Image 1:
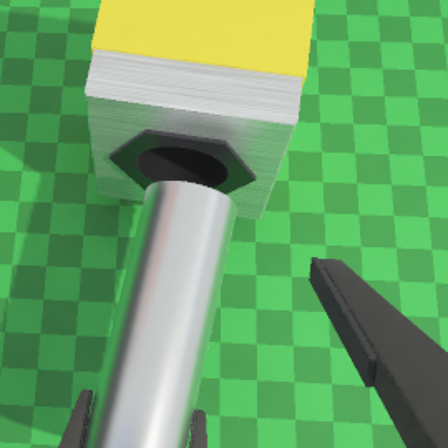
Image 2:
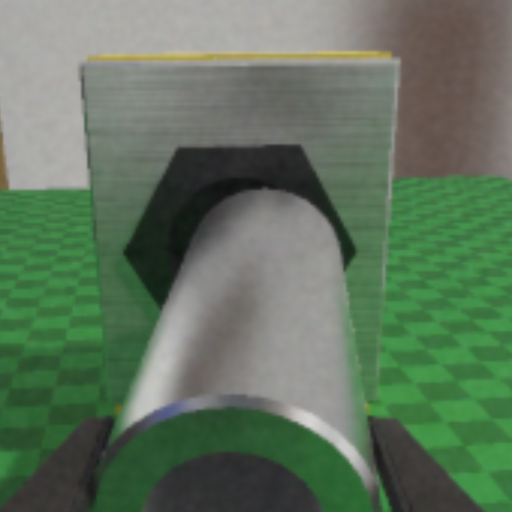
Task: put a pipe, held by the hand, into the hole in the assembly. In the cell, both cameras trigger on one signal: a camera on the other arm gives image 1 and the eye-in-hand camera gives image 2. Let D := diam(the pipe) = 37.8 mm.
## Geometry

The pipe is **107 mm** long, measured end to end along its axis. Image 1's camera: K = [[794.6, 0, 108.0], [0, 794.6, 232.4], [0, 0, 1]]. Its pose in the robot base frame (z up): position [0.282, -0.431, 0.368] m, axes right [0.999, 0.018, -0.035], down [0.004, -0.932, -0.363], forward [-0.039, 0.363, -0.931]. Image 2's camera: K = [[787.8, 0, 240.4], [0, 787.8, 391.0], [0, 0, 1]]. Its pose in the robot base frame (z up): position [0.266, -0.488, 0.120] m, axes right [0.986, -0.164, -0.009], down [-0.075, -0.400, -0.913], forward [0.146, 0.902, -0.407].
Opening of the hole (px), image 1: x=181, y=169
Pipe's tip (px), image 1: x=191, y=200
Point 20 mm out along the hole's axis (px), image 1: x=174, y=213
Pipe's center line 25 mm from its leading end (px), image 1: x=178, y=257
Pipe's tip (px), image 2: x=264, y=265
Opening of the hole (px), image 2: x=240, y=252
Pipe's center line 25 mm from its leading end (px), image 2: x=260, y=301
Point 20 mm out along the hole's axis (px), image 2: x=240, y=272
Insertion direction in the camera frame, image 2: [0.00, -0.41, 0.91]
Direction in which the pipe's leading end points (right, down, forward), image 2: [0.06, -0.45, 0.89]
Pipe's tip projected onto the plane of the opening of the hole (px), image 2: x=263, y=252
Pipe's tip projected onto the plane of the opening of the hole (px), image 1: x=196, y=171
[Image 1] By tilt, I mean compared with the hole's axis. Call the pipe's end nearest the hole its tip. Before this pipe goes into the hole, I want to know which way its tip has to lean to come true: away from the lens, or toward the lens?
Away from the lens
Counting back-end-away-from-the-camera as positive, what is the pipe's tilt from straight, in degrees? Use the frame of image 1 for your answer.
3 degrees
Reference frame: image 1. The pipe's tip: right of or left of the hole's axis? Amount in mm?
6.0 mm right
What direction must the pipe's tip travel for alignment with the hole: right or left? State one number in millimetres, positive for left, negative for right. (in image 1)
6.0
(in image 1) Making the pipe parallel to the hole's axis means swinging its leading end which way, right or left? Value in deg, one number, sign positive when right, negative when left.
-4
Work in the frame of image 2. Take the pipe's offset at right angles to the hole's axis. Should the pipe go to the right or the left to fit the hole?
It should go to the left.
